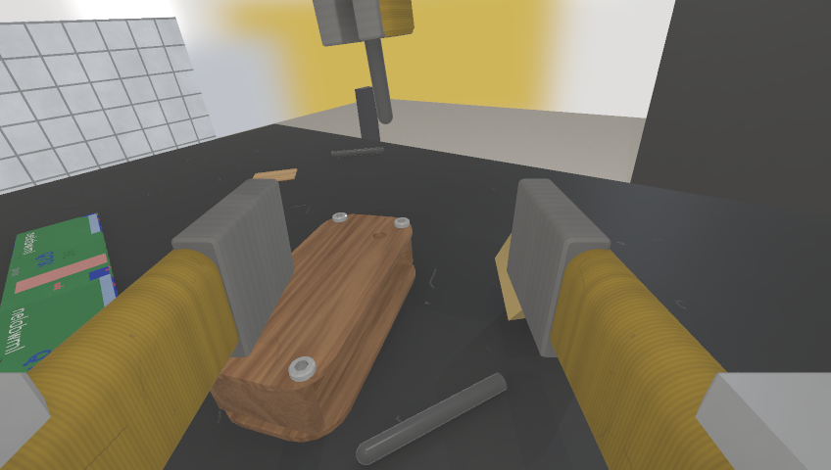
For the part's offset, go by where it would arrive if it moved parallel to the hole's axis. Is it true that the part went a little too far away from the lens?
No
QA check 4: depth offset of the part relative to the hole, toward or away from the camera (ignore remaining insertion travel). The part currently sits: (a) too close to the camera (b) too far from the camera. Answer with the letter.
a
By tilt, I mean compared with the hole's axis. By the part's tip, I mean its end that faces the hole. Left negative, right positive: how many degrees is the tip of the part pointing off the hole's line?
4°
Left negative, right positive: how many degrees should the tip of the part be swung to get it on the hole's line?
-4°
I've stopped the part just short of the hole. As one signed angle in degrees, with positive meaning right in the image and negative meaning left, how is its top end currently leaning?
-4°
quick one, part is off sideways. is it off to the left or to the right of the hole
to the right
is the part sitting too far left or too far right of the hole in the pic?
too far right
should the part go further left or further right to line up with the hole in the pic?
further left
